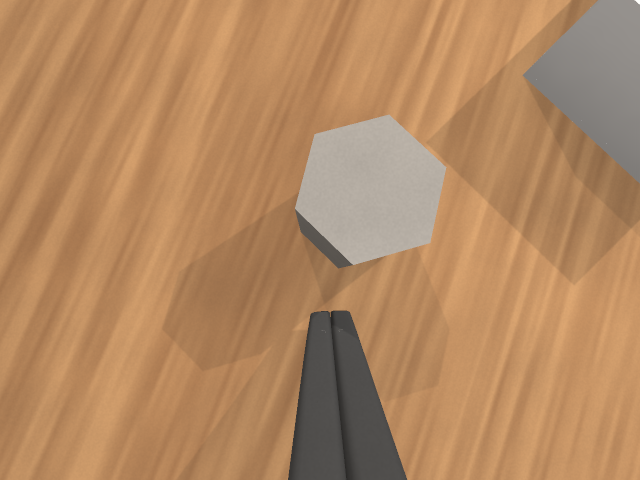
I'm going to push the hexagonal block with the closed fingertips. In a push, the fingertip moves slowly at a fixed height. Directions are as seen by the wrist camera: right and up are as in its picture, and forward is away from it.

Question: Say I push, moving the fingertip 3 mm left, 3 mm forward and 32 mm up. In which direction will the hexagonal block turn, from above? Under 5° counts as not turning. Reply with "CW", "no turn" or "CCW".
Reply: CW

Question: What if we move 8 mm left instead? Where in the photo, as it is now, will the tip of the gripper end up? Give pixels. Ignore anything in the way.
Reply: [308, 316]

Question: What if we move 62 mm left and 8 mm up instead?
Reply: [151, 293]
